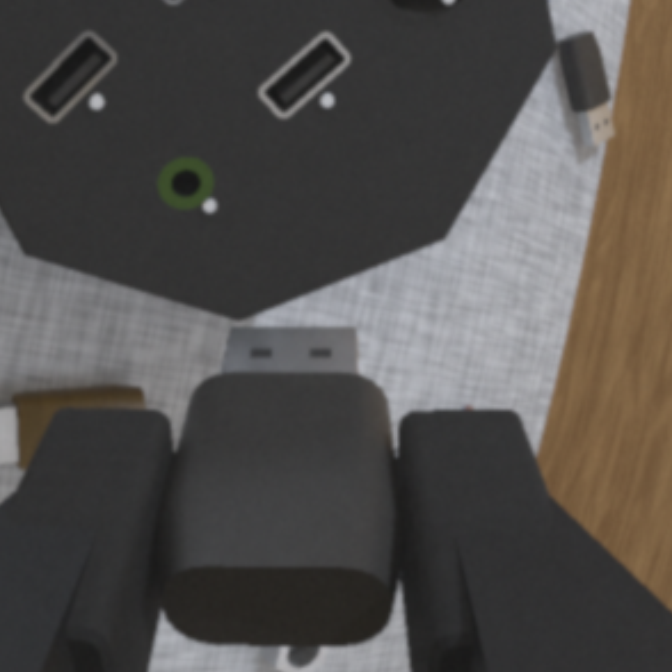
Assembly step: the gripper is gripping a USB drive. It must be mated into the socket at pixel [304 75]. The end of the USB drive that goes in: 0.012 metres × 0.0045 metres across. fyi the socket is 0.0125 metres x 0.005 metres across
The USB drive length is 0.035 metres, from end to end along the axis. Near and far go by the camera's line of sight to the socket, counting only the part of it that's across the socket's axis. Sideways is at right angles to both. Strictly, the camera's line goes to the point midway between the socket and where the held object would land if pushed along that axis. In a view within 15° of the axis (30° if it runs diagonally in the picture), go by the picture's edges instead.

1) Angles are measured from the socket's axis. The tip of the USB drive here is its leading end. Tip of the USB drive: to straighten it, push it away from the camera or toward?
Toward
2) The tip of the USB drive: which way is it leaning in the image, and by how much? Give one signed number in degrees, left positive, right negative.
-9°
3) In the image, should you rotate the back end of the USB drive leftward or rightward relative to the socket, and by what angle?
Rightward, 9°
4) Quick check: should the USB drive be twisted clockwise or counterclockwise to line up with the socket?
counterclockwise
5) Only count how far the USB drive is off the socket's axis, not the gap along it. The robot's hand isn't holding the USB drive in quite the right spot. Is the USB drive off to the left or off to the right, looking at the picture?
It's off to the left.
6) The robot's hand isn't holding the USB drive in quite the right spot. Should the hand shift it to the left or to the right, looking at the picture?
It should shift it to the right.
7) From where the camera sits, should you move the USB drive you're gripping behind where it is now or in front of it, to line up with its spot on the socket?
In front
